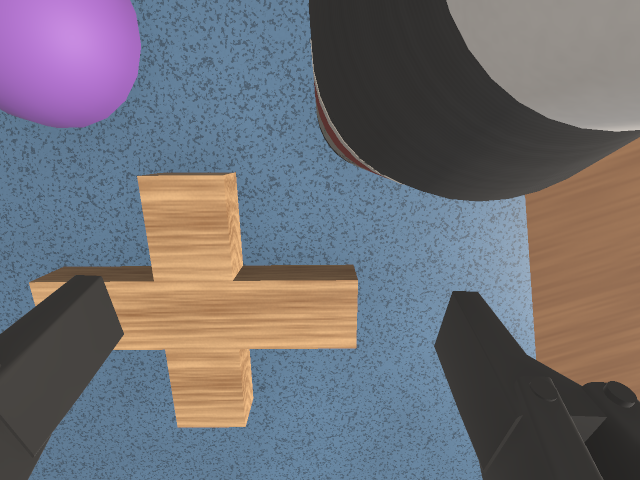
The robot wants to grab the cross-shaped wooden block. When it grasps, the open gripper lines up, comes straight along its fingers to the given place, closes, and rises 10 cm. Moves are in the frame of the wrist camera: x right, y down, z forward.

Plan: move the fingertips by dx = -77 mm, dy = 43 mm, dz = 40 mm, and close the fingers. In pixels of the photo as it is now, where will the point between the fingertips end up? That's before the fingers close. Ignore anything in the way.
[111, 391]

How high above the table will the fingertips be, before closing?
8 mm

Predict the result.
A finger hits the cross-shaped wooden block on the way in.

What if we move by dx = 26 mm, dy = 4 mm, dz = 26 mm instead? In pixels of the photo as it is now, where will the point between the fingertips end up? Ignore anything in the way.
[356, 308]
